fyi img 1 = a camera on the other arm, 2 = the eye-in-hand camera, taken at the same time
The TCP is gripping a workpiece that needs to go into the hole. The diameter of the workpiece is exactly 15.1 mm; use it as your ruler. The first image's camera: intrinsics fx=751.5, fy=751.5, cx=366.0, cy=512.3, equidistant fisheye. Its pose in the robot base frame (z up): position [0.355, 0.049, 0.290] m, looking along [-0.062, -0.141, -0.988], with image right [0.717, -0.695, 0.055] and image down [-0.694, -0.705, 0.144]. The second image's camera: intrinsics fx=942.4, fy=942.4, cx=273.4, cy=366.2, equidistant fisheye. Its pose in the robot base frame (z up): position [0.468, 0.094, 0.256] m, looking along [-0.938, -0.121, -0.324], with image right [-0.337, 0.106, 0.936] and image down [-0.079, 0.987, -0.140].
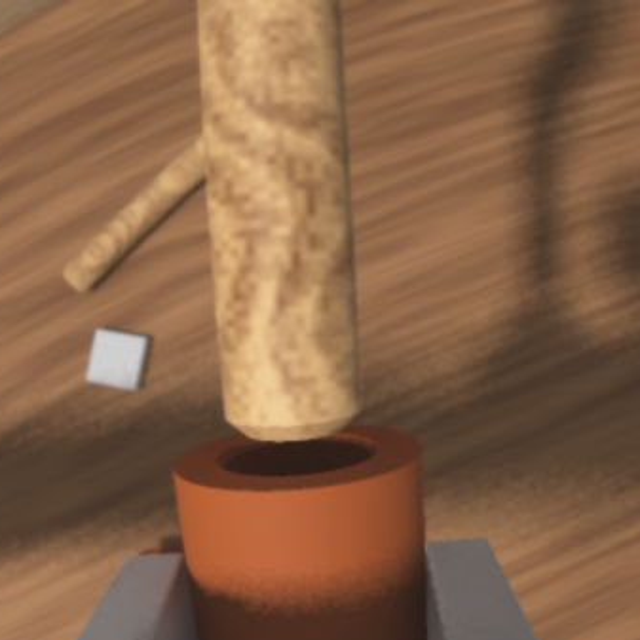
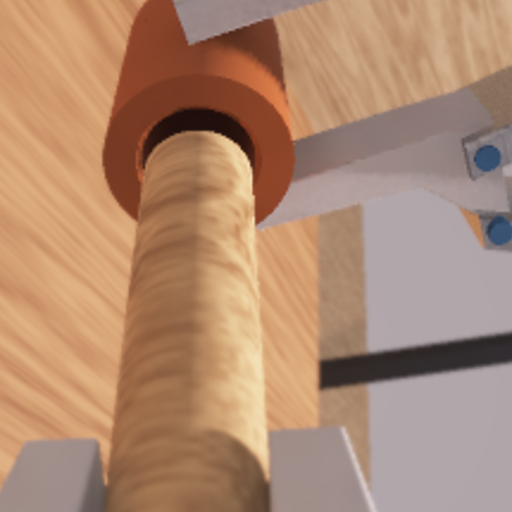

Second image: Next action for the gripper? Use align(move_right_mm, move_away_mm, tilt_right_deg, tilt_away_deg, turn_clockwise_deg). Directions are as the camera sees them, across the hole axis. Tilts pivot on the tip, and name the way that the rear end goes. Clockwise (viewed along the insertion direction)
align(0.0, 0.0, 0, 0, 0)
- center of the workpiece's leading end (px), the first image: (295, 428)
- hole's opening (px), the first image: (297, 452)
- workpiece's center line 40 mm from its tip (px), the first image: (271, 62)
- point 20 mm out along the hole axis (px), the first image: (284, 270)
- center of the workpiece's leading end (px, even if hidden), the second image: (198, 171)
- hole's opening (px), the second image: (198, 162)
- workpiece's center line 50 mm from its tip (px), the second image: (189, 423)
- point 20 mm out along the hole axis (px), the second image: (195, 238)
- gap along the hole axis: 2.7 mm
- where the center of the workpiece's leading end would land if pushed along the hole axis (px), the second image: (198, 162)
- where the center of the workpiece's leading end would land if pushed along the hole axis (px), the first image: (297, 452)
